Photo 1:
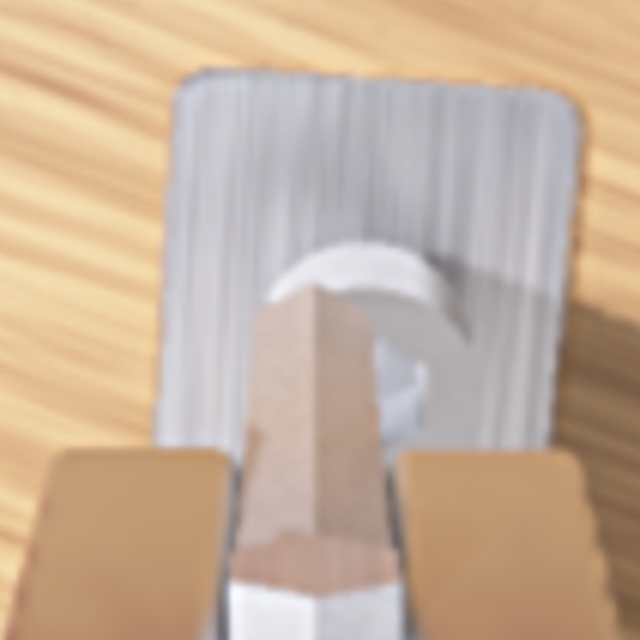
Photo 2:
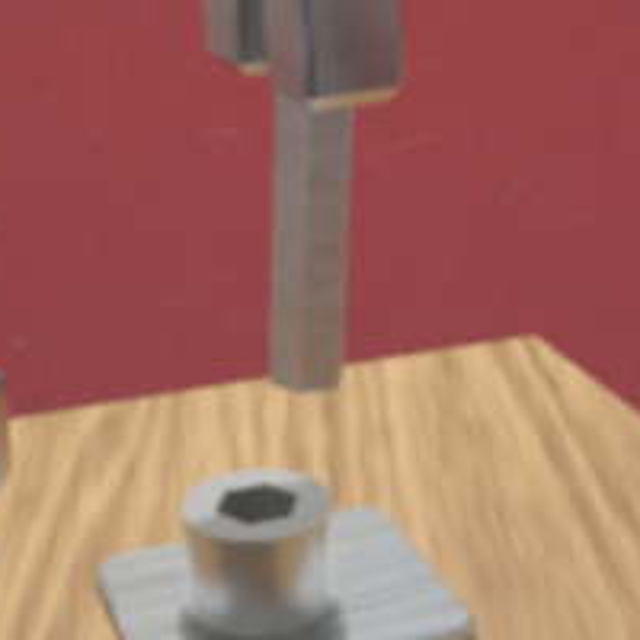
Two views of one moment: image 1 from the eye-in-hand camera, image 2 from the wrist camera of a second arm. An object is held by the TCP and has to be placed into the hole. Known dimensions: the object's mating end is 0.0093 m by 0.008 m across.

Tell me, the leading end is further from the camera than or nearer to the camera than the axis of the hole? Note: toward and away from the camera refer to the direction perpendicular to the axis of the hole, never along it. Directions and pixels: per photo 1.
nearer

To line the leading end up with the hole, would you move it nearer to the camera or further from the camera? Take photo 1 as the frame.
further

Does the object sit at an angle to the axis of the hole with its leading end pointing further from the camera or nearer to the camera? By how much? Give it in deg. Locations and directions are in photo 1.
3° further

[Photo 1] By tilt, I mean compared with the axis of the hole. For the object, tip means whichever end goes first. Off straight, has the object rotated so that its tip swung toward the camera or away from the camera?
Away from the camera
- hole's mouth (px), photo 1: (366, 396)
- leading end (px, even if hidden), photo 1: (312, 342)
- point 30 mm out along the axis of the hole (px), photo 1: (374, 545)
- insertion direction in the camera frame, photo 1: [-0.02, -0.27, 0.96]
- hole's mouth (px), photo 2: (257, 503)
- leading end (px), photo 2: (306, 381)
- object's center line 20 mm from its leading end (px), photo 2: (311, 218)
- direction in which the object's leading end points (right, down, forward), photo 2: [-0.05, 0.95, 0.30]
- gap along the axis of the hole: 12 mm
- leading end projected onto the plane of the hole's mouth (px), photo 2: (307, 474)
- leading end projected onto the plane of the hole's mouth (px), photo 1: (312, 293)
